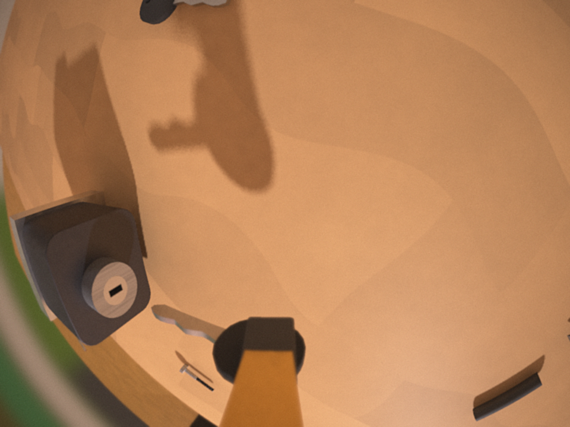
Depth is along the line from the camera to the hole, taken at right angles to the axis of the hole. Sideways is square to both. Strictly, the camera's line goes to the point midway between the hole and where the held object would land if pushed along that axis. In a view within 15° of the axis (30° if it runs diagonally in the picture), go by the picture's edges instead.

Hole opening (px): [115, 290]
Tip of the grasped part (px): [153, 308]
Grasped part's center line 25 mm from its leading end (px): [212, 335]
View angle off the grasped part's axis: 47°
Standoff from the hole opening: 23.7 mm
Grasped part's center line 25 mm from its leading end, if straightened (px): [213, 333]
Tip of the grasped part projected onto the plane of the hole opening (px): [114, 289]
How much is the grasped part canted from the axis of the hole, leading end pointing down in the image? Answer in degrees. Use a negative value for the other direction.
-1
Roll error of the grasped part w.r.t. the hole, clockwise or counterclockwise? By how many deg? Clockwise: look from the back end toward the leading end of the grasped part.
0°
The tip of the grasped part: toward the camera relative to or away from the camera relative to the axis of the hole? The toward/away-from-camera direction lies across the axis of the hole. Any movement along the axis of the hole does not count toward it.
Toward
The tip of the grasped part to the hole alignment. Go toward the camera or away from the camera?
Away
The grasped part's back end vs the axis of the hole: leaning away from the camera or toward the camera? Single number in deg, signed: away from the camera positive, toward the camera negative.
0
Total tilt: 1°
